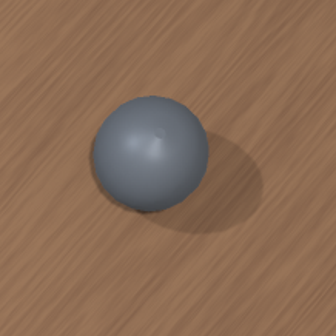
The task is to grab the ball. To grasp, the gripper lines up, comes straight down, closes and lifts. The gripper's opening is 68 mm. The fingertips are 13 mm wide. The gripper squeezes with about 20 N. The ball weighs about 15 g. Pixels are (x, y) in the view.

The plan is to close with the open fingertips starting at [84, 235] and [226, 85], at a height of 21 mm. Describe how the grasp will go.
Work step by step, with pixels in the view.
Way in: clear.
The fingers overlap it by 15 mm from their tips.
Width at the pads: 34 mm
Once gripped, the pads press on it about 10° from head-on.
Weight: about 15 g
Center of mass: [150, 153], 3 mm horizontally from the middle of where it's gripped
The pads can hold that.
Answer: It's held firmly, and lifts cleanly.
